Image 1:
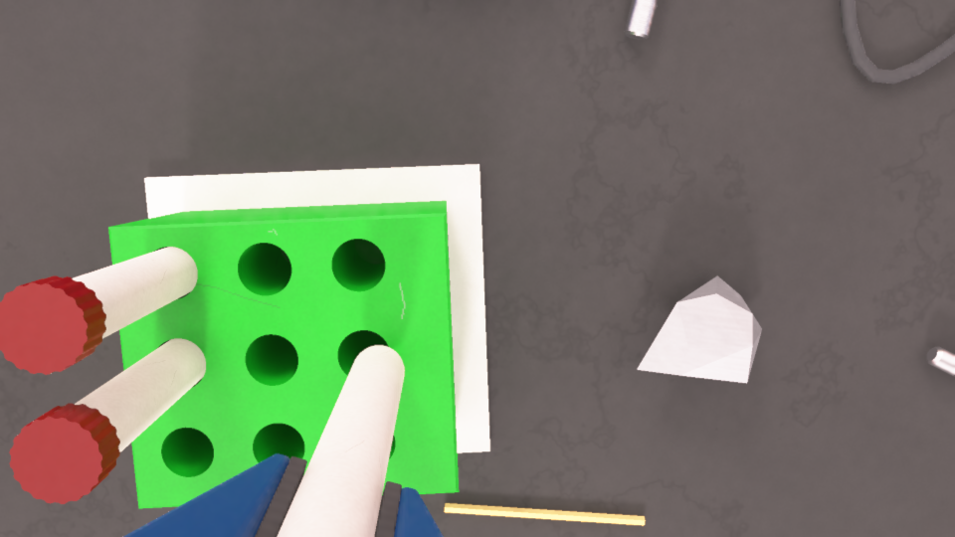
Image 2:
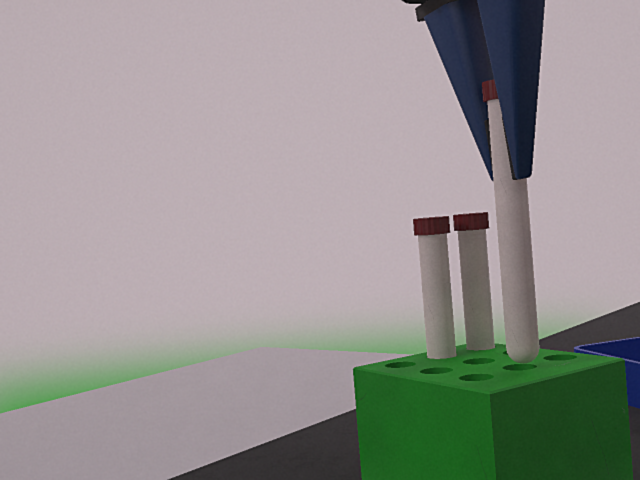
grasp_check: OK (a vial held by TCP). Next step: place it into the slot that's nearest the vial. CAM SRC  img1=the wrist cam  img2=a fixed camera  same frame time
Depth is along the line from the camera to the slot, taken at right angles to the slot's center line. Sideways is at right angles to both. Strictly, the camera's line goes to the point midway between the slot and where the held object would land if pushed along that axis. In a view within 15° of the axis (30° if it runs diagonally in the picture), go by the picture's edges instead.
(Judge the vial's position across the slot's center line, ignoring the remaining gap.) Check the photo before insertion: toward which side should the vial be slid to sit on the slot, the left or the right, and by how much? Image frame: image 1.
The left, 4.5 mm
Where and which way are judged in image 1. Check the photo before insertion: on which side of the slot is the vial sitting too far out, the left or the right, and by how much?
The right, 4.5 mm
